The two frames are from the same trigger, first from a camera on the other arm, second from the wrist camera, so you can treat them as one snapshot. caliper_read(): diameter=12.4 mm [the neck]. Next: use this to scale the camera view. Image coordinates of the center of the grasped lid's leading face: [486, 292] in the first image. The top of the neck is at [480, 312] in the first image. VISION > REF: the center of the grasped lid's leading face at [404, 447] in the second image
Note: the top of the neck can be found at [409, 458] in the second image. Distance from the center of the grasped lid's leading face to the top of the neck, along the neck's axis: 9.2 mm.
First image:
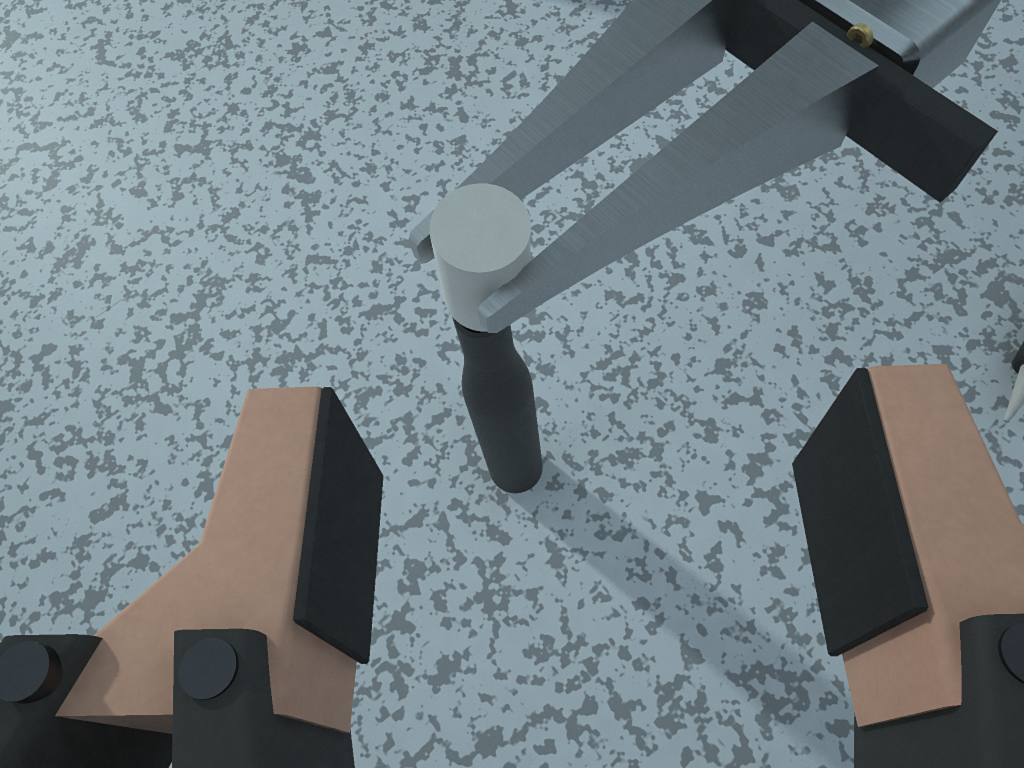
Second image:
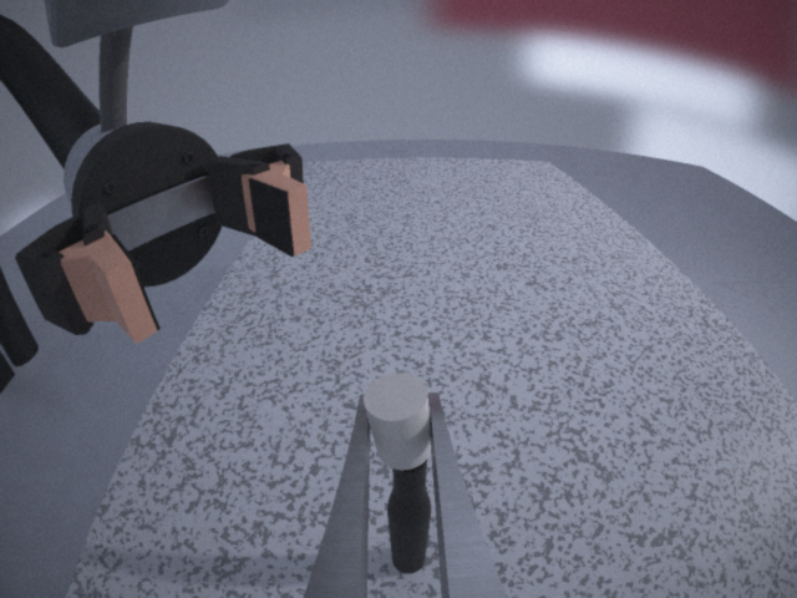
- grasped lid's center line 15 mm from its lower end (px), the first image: [483, 257]
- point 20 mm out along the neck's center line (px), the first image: [468, 263]
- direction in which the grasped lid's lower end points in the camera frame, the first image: [0.01, 0.33, 0.94]
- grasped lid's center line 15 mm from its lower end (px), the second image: [399, 419]
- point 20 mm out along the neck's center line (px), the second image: [409, 423]
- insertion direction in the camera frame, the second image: [0.02, 0.83, 0.56]
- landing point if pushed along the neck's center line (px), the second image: [404, 462]
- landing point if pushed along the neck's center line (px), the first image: [491, 313]
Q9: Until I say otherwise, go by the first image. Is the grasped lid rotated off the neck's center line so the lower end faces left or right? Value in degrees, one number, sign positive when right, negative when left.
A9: -3
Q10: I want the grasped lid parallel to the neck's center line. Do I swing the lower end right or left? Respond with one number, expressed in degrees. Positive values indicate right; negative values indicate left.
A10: 3
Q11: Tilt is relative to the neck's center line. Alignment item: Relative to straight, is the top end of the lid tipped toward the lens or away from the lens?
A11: The top end is tipped 4° toward the lens.
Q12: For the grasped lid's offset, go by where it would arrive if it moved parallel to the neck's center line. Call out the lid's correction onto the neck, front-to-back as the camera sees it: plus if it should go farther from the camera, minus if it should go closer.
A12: +1 mm
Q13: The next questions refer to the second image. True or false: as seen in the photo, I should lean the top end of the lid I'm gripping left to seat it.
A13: False
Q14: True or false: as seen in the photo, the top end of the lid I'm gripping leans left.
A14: True
